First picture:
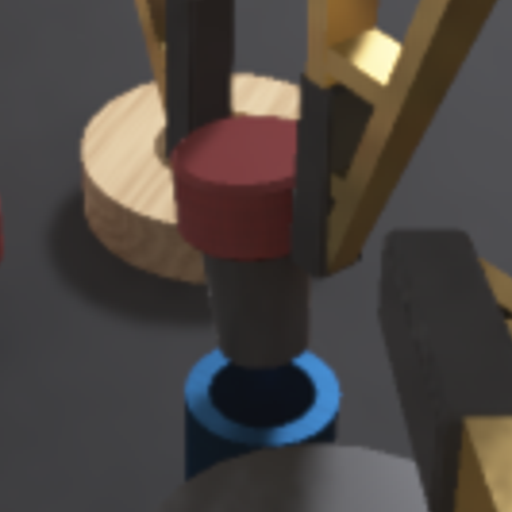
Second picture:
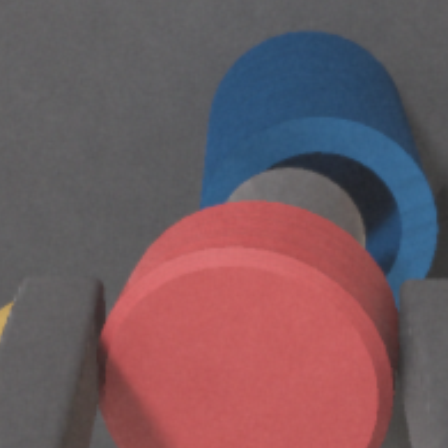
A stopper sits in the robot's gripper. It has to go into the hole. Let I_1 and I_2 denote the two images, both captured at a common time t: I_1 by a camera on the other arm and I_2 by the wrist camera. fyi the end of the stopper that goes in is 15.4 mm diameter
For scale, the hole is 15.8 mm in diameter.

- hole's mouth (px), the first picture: (262, 391)
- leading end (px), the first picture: (263, 341)
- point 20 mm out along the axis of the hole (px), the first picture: (267, 282)
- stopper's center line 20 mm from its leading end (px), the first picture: (255, 221)
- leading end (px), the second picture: (290, 239)
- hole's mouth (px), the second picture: (317, 233)
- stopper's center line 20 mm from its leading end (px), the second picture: (260, 331)
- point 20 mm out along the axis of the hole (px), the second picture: (326, 319)
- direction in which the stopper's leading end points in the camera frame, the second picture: [0.15, -0.44, 0.88]
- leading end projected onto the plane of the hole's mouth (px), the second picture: (289, 214)
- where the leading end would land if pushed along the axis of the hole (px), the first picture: (261, 376)

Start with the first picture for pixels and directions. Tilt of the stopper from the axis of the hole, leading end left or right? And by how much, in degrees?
5° right

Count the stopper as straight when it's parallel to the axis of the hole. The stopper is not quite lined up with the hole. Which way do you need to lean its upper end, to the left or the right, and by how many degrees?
To the right, 5°

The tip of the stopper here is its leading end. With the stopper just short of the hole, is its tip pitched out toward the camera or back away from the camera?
Out toward the camera

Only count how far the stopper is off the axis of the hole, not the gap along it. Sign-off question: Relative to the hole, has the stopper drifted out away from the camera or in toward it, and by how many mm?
Out away from the camera, 3.3 mm

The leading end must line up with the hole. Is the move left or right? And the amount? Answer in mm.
0.2 mm right

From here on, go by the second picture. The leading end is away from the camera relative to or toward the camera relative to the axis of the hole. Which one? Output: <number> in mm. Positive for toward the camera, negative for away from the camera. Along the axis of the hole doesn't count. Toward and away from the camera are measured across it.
2.2

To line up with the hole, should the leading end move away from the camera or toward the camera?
away
